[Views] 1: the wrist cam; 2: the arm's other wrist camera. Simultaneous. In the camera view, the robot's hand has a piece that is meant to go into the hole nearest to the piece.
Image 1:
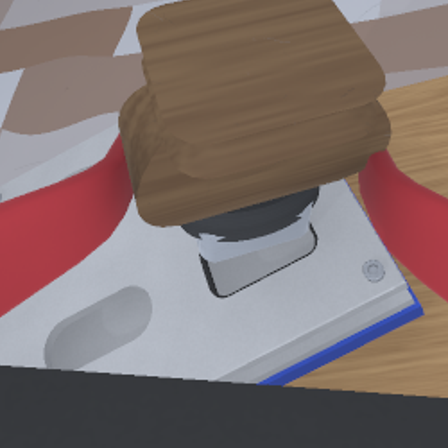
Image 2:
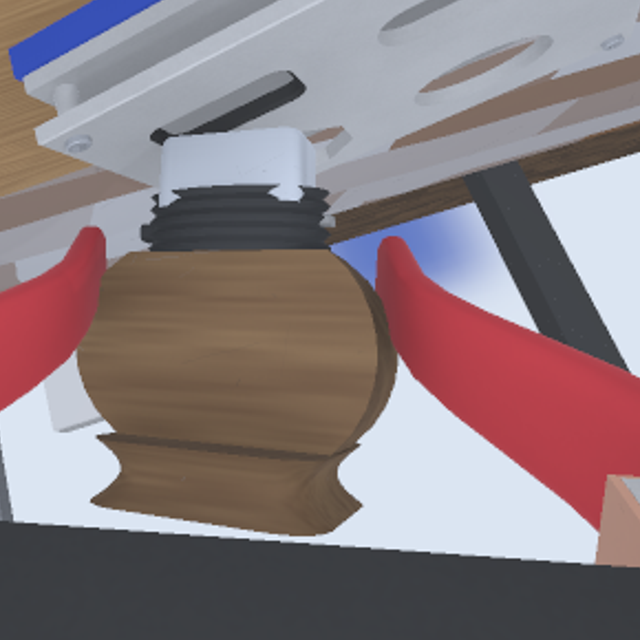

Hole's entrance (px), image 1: x=256, y=246
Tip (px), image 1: x=249, y=225
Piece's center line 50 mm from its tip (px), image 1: x=252, y=107
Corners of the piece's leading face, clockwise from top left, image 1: x=191, y=216, x=288, y=189, x=309, y=235, x=206, y=265
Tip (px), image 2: x=238, y=142
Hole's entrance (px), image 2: x=228, y=113
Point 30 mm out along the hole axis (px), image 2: x=277, y=249
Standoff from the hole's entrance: 5.3 mm
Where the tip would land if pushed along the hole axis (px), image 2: x=230, y=120
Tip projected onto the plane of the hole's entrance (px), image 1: x=255, y=233

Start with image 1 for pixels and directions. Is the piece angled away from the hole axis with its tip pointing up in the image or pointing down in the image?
Down

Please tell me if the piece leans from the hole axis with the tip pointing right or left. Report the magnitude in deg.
Left, 20 deg

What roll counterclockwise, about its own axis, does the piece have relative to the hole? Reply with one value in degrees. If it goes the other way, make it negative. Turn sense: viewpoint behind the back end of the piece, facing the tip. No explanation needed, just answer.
-2

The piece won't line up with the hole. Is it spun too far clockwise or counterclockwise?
It's spun 2° too far clockwise.

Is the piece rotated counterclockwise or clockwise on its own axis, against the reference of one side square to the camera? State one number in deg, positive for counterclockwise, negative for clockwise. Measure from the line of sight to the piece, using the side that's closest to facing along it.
+21

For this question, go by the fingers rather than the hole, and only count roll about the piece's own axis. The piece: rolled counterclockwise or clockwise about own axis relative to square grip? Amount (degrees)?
Counterclockwise, 20 deg

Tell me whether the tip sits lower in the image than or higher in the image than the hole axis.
Higher

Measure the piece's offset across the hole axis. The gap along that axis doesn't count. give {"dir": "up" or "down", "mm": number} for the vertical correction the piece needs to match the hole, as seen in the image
{"dir": "down", "mm": 3.8}

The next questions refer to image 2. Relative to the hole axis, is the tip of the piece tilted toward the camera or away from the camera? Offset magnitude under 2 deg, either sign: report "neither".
Toward

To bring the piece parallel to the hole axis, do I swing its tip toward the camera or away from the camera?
Away
